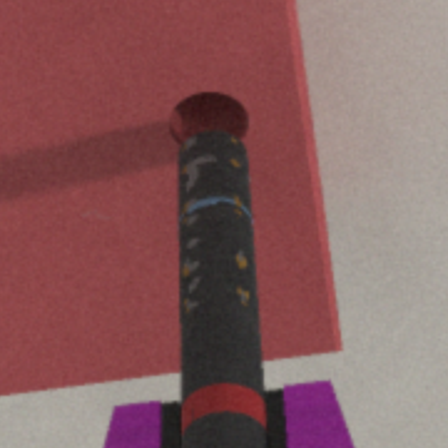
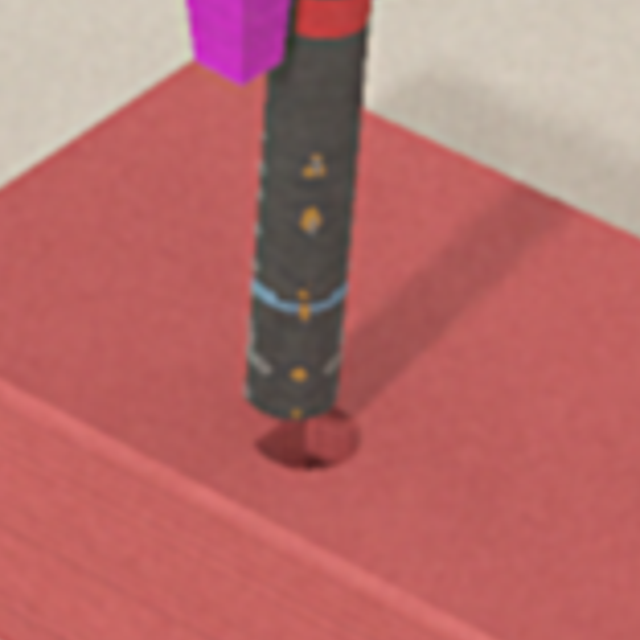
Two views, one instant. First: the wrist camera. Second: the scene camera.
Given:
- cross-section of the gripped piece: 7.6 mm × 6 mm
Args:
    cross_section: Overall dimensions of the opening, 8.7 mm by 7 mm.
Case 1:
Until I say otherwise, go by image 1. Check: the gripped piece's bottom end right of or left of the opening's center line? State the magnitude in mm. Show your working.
Leading end at [212, 158], opening at [209, 123]
Gap along the axis ≈ 3.7 mm
Pushed straight in, it lands at [211, 136]
Its miss has a component of 2.0 px right
Scale that way ≈ 9.25 px/mm
Offset = 2.0 / 9.25 = 0.2 mm
Answer: Right, 0.2 mm
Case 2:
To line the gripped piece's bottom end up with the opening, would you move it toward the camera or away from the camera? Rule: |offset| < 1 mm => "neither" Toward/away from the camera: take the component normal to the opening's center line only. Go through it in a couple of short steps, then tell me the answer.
Image 1: leading end at [212, 158], opening at [209, 123]
Image 2: leading end at [290, 389], opening at [307, 436]
Let g be the gap along the axis, d the offset away from image 1's camera, and s the offset to the right in image 1
s ≈ 0.2 mm
In image 1 it looks 3.7 mm out along the axis: 0.64 g + 0.77 d = 3.7
In image 2 it looks -1.4 mm across the axis (right is positive): -0.71 d - 0.7 s = -1.4
Solving: g = 3.6 mm, d = 1.8 mm
Answer: Toward
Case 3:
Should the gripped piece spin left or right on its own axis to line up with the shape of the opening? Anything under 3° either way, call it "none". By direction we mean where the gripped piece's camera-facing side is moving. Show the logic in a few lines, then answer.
Across its leading end, its midline runs from [178, 163] to [247, 154]
Matched to the opening, that would run from [178, 164] to [247, 153]
So it's rolled about 1° right
Answer: none
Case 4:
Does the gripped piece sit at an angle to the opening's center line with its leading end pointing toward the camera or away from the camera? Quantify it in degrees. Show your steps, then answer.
If it were straight, the gripped piece would be seen about 41° from end-on
It's seen about 38° from end-on
Its tail end leans 41 - 38 = 3° toward the camera, so its leading end points away from the camera
Answer: Away, 3°
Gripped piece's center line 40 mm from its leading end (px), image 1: [225, 445]
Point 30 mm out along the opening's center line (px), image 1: [219, 331]
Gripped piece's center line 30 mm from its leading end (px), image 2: [314, 75]
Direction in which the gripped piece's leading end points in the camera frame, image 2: [-0.09, 0.73, 0.68]
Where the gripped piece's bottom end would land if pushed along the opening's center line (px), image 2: [289, 427]
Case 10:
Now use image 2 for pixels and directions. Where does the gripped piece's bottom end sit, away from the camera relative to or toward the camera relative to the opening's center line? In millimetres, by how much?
Away, 1.1 mm
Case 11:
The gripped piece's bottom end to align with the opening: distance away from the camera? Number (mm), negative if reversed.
-1.1
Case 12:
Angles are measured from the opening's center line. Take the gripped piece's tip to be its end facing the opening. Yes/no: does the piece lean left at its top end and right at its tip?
no
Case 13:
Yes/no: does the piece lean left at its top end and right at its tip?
no
